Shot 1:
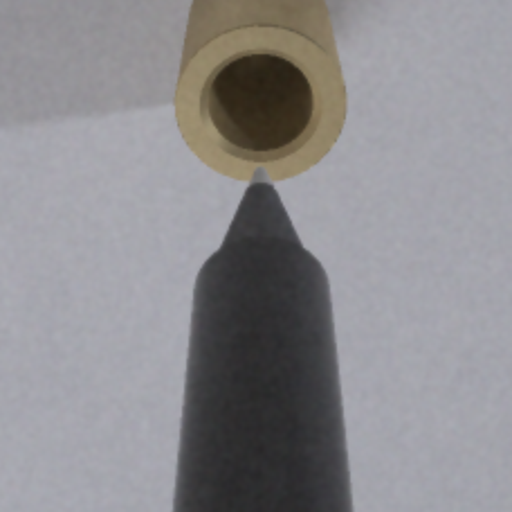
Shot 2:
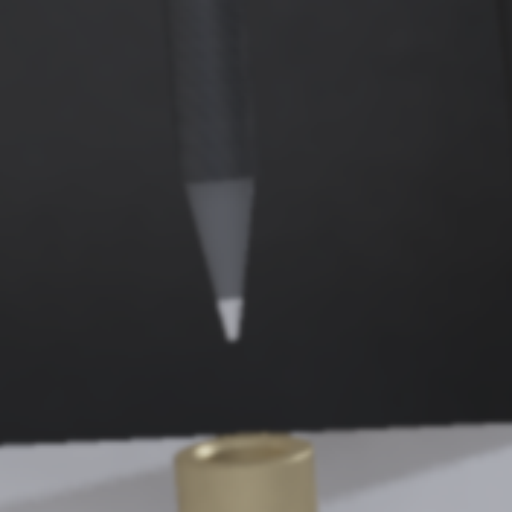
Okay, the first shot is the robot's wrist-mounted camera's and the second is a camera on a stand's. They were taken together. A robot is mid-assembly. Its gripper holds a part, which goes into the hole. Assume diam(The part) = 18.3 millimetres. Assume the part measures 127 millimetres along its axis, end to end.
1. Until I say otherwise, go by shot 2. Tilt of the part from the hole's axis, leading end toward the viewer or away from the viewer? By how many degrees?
0°
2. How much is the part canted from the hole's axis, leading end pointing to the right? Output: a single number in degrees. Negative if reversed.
0
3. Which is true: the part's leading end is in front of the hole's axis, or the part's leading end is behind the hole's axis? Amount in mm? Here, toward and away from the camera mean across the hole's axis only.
in front, 0.2 mm
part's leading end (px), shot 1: (260,171)
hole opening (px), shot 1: (260,106)
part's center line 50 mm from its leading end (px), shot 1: (262,356)
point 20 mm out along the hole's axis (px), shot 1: (262,153)
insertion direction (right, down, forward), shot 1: [0.04, -0.38, 0.92]
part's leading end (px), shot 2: (232,338)
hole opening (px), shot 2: (243,450)
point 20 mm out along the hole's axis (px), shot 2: (236,365)
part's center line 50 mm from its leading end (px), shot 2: (214,117)
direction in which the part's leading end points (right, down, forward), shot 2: [0.08, 0.98, 0.20]
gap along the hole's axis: 26.5 mm
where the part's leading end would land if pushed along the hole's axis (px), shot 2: (242,450)
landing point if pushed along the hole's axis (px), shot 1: (259,106)
